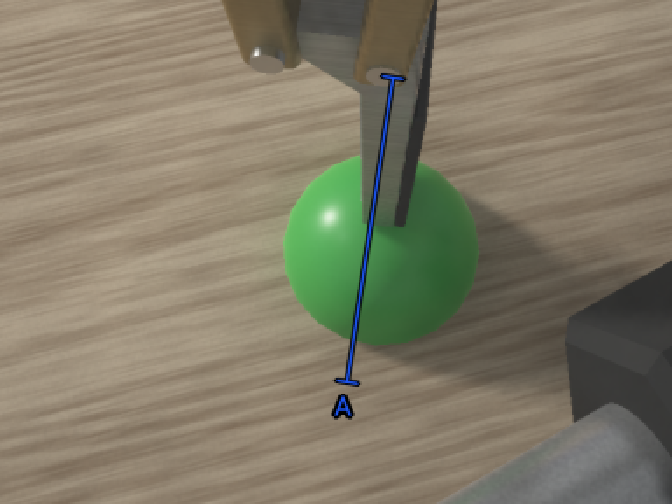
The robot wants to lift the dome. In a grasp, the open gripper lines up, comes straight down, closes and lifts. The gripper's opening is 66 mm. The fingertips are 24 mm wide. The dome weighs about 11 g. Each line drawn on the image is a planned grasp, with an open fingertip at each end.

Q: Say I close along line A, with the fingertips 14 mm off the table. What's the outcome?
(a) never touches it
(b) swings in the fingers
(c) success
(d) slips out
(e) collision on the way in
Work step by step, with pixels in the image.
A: Open fingertips: (347, 382) and (393, 77)
Way in: clear.
The fingers overlap it by 6 mm from their tips.
They meet a corner or a slope.
That's too steep for friction to hold.
Answer: d
